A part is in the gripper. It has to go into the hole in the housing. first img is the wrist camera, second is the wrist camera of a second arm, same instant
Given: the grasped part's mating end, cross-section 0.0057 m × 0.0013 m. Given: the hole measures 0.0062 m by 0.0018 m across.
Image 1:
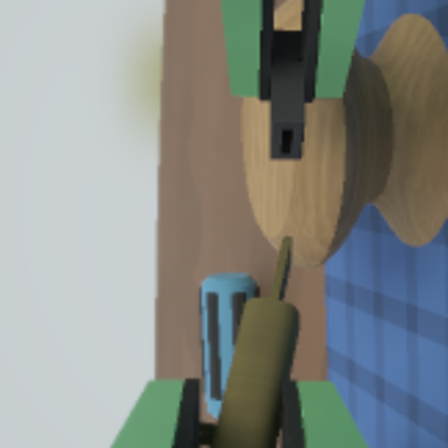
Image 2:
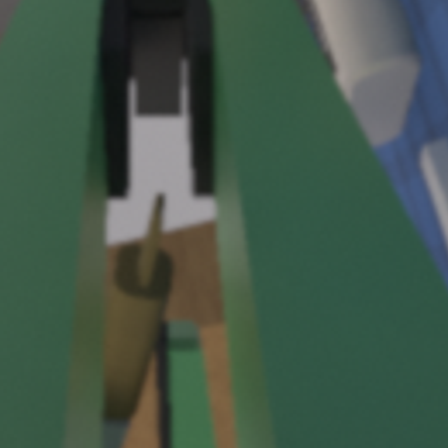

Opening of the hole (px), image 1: (287, 141)
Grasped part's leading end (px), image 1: (288, 244)
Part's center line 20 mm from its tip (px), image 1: (264, 356)
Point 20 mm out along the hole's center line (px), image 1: (289, 238)
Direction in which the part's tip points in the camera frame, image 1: [0.16, -0.77, 0.62]
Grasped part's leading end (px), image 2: (161, 204)
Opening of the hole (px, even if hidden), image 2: (158, 93)
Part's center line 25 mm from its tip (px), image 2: (131, 322)
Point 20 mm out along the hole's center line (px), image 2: (161, 210)
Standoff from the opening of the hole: 20 mm
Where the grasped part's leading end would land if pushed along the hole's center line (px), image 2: (158, 86)
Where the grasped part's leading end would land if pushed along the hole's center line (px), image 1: (286, 147)
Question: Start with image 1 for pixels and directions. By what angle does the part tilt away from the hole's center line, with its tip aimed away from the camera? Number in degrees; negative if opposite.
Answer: 0
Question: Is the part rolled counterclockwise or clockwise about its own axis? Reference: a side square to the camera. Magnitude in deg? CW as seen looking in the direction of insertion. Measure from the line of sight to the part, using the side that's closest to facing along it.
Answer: Unclear from this view: somewhere between 4° clockwise and 24° counterclockwise. I'd look again from closer, or from another side.
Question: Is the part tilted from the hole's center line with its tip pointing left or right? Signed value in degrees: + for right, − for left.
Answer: 11
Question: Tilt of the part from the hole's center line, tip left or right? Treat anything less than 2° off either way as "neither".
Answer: Right
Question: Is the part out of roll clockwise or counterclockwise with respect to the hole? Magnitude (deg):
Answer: Counterclockwise, 4°
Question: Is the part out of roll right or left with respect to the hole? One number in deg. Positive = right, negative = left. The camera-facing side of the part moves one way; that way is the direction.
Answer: -4
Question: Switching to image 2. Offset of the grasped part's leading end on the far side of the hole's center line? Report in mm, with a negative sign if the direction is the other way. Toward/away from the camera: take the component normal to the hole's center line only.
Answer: 1
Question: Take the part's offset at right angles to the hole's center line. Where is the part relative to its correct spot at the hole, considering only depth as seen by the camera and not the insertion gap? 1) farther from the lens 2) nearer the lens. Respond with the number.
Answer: 1
